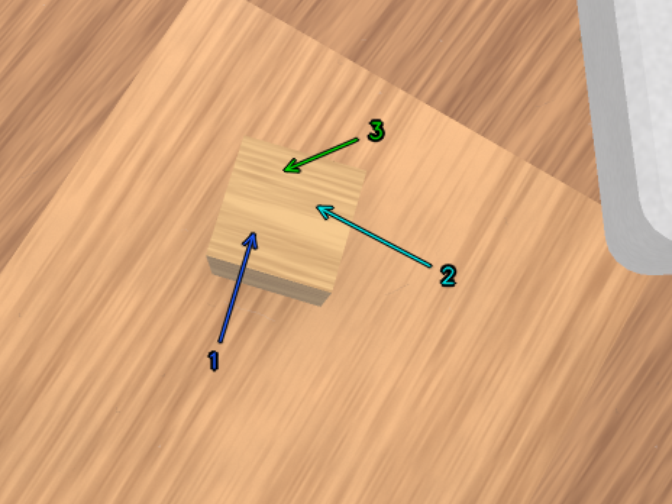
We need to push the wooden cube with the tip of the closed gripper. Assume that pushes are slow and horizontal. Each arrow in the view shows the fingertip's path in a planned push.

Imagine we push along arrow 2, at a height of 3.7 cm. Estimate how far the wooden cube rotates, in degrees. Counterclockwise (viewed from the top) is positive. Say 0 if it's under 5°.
23

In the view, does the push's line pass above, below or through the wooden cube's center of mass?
Above it

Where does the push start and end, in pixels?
From [430, 266] to [318, 207]
